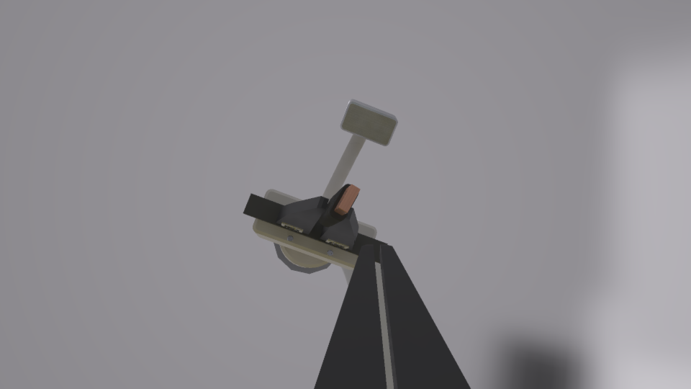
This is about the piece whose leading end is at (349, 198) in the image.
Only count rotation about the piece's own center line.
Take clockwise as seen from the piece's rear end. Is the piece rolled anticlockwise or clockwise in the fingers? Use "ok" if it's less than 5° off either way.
anticlockwise
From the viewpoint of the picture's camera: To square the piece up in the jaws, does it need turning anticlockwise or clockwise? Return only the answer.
anticlockwise
